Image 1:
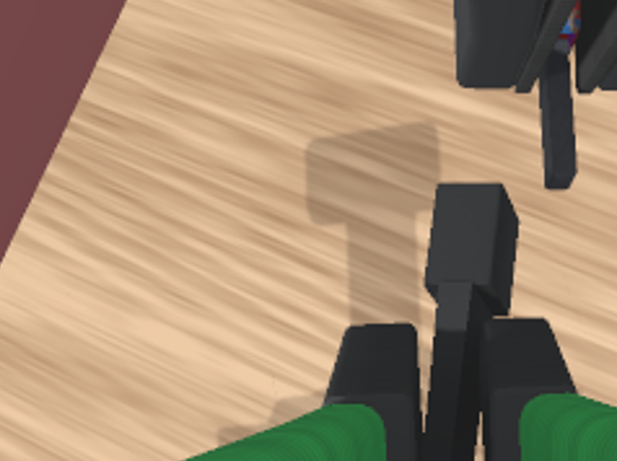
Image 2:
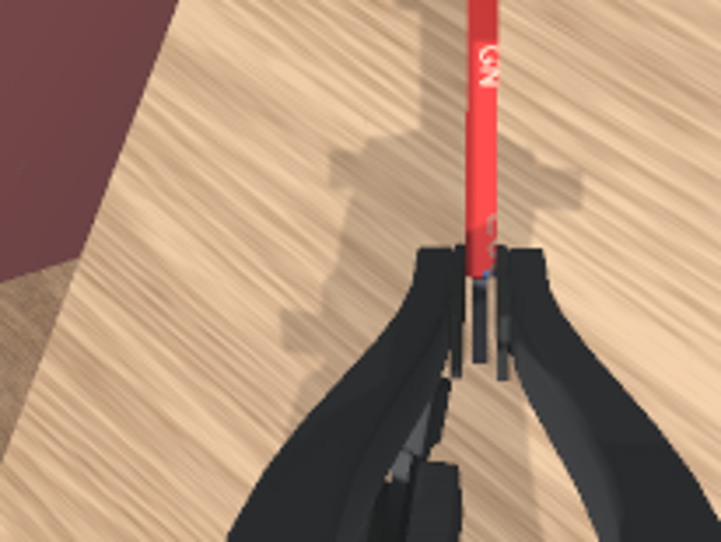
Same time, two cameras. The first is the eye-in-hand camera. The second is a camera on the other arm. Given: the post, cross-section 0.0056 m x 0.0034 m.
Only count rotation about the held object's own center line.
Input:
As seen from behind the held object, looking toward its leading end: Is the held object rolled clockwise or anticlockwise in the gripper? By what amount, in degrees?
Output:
14.4° anticlockwise

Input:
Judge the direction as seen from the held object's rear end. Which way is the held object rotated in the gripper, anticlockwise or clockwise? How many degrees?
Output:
14.4° anticlockwise

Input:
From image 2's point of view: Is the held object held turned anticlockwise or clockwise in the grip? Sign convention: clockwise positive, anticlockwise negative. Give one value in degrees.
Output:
14.4

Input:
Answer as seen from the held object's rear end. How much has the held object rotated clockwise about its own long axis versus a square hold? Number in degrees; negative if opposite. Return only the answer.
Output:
-14.4
